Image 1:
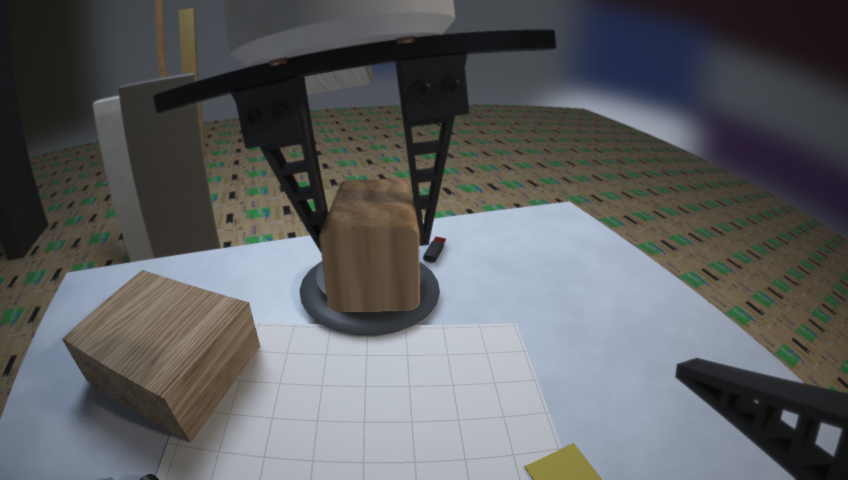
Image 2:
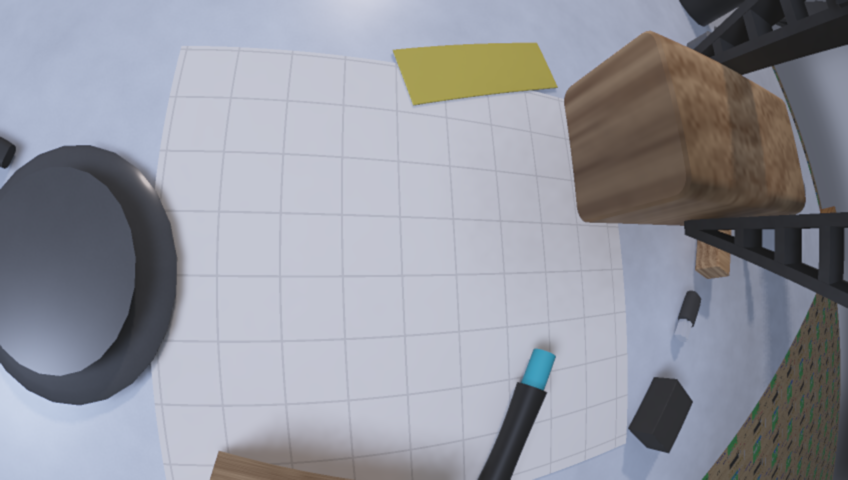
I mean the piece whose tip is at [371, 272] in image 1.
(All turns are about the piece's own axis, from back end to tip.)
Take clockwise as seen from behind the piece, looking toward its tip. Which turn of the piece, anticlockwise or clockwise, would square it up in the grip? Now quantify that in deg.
clockwise, 6.8 deg

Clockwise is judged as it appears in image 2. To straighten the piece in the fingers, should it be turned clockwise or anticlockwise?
clockwise

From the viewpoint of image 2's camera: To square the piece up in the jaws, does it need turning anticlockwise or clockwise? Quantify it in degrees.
clockwise, 6.8 deg

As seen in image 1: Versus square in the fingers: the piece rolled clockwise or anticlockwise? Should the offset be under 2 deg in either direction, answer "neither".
clockwise
